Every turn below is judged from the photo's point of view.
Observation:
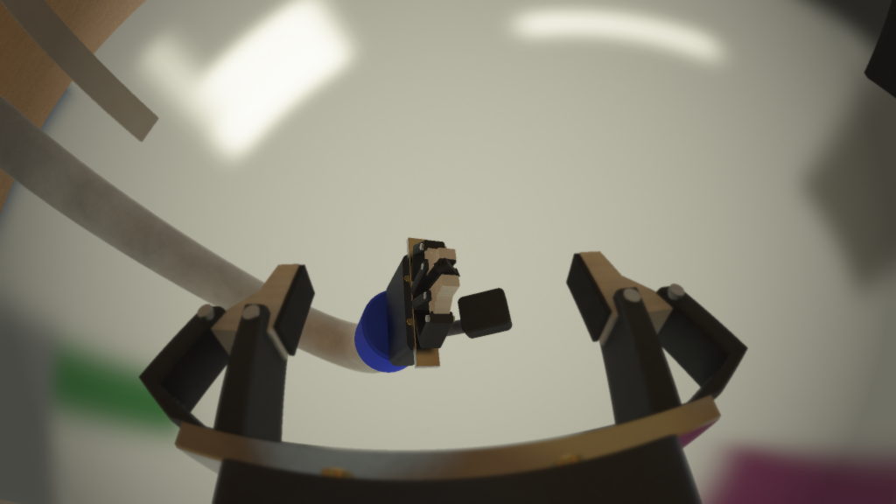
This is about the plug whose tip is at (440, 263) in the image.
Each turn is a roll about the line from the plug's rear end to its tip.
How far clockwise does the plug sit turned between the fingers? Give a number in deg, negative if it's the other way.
-14

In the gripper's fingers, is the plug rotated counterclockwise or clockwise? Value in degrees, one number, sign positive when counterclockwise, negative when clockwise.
14
